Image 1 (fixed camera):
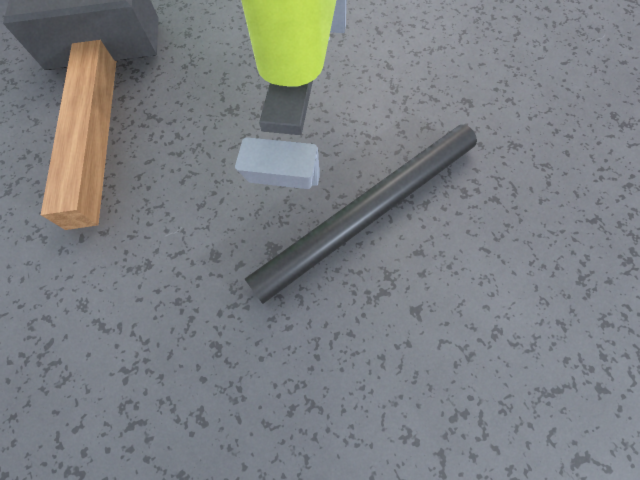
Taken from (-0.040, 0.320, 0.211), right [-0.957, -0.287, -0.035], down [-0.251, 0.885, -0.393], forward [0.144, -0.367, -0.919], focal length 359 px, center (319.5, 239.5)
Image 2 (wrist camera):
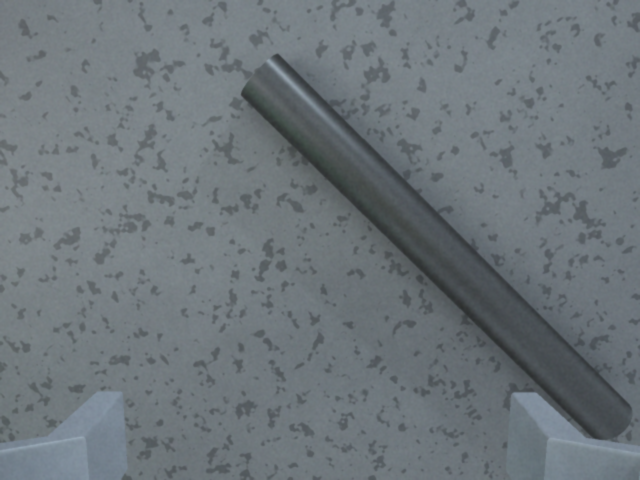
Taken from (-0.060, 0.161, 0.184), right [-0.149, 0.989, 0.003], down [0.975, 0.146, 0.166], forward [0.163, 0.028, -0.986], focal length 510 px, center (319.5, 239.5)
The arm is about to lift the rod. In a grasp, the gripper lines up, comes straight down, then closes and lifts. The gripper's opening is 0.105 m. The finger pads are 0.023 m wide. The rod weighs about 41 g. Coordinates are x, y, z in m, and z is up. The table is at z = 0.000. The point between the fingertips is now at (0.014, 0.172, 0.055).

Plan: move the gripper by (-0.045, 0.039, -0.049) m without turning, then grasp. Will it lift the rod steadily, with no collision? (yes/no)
yes

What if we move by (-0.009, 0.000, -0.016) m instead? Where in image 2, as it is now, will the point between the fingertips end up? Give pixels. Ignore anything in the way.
(321, 377)
